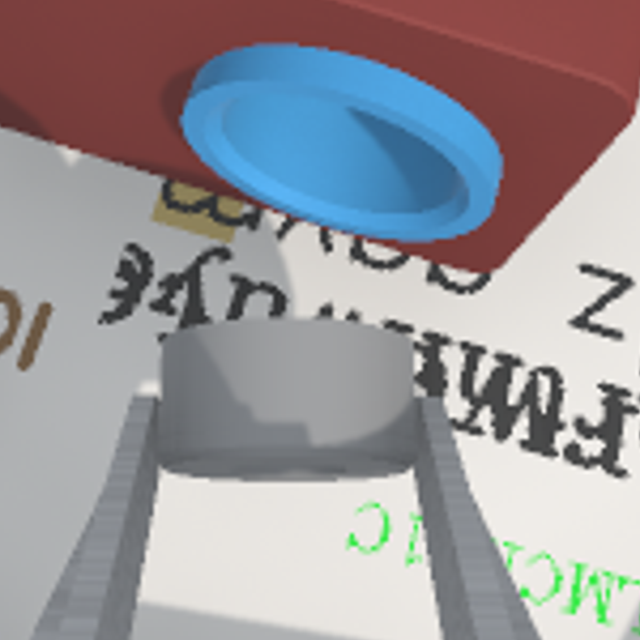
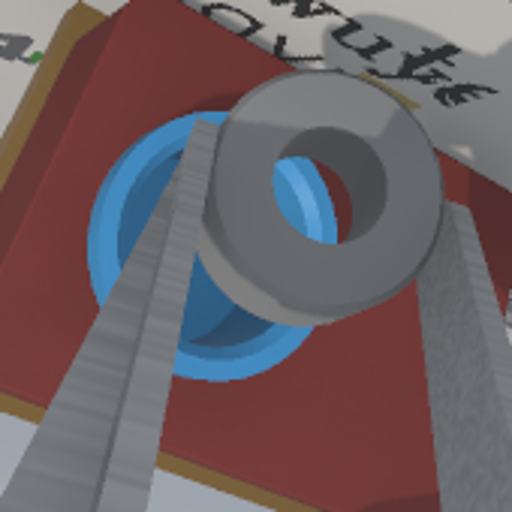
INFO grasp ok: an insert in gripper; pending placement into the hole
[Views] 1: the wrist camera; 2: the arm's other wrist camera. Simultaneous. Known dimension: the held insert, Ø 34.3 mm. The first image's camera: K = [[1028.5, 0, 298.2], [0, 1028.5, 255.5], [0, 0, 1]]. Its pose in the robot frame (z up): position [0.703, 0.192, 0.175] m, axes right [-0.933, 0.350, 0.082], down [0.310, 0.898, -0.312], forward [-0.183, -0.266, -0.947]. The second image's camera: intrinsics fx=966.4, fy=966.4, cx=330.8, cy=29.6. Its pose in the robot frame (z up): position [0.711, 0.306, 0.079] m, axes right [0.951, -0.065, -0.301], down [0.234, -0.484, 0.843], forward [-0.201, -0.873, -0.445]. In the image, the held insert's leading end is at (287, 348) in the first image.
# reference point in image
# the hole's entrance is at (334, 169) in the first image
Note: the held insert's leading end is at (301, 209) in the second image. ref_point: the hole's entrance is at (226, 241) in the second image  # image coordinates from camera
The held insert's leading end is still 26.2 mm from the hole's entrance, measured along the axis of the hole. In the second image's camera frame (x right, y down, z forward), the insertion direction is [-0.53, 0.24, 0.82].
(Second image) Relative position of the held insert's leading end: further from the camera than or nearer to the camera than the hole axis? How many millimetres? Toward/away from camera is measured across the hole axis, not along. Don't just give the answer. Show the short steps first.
The second image: leading end at (301, 209), hole at (226, 241)
The first image: leading end at (287, 348), hole at (334, 169)
Let g be the gap along the axis, d the offset away from the second image's camera, and s the offset downward in the second image
s ≈ -3.0 mm
In the second image it looks 11.8 mm out along the axis: 0.44 g + 0.9 d + 0.02 s = 11.8
In the first image it looks 25.0 mm out along the axis: 0.91 g + 0.22 d - 0.34 s = 25.0
Solving: g = 26.3 mm, d = 0.3 mm
Answer: 0.3 mm further

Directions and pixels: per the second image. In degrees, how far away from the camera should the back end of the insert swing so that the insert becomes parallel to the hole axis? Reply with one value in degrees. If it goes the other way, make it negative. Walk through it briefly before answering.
Leading end at (301, 209)
10 mm back along its center line: (318, 194)
If it were straight, that would be at (336, 203)
The difference has a component of 14.3 px nearer to the camera
At about 5.92 px/mm, that's 14.3 / 5.92 = 2.4 mm
Its back end leans asin(2.4 / 10) = 14° that way, so its leading end points further from the camera
Answer: 14

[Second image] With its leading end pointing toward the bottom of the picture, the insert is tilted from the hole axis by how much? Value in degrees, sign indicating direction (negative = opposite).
9

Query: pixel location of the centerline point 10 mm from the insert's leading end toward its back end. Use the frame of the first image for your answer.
(287, 421)

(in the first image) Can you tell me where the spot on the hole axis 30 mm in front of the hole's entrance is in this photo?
(271, 367)

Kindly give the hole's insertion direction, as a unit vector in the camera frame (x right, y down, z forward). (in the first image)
[0.29, -0.90, 0.32]

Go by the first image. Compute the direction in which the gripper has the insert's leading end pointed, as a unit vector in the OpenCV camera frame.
[0.00, -0.95, 0.30]

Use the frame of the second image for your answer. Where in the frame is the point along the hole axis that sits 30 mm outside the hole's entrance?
(315, 227)

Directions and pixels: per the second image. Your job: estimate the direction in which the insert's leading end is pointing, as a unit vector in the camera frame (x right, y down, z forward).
[-0.28, 0.38, 0.88]

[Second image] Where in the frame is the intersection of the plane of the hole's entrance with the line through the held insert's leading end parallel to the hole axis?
(226, 223)

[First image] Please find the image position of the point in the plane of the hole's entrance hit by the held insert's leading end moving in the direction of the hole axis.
(340, 179)

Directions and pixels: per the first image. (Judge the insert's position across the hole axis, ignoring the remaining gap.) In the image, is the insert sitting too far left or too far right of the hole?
Right

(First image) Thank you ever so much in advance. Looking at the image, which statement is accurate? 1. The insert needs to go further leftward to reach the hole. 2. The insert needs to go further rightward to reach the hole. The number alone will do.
1

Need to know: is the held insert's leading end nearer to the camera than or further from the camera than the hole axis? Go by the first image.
further

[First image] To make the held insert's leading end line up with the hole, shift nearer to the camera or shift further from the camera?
nearer
